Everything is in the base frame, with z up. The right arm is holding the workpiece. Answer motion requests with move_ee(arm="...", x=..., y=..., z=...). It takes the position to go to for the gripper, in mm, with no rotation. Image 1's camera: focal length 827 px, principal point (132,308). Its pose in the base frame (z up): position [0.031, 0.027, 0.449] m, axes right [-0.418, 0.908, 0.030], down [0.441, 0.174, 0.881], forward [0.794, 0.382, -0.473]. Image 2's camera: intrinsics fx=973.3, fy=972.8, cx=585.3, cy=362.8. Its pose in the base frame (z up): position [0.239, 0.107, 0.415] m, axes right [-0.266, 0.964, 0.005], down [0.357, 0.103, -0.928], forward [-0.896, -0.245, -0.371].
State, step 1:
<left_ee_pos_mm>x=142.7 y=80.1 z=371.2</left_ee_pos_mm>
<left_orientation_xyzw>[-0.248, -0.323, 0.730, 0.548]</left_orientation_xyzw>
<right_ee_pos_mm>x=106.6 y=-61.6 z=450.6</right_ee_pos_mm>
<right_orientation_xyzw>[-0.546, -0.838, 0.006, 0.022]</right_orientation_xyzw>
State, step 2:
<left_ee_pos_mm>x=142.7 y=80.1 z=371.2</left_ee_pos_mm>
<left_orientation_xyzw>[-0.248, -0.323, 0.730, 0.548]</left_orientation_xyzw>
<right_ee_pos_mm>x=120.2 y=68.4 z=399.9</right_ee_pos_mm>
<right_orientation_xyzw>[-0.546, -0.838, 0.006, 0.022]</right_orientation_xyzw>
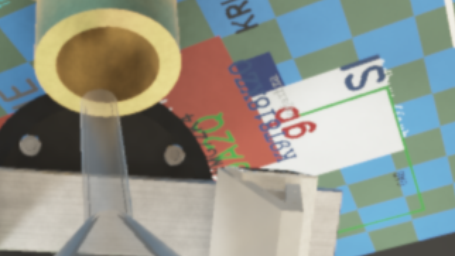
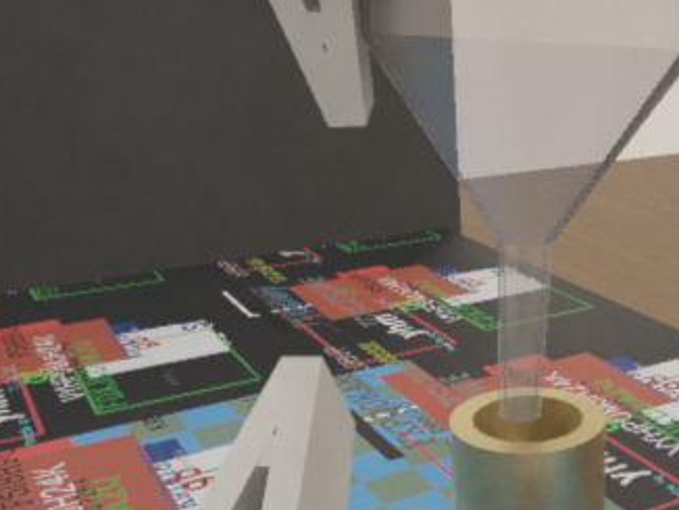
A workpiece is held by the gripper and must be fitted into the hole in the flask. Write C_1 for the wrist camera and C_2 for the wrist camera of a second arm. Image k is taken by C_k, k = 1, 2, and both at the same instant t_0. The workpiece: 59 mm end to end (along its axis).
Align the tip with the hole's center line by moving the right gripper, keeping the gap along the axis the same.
move_ee(arm="right", x=115.1, y=67.9, z=399.9)

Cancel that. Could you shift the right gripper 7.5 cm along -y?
move_ee(arm="right", x=120.2, y=-6.6, z=399.9)
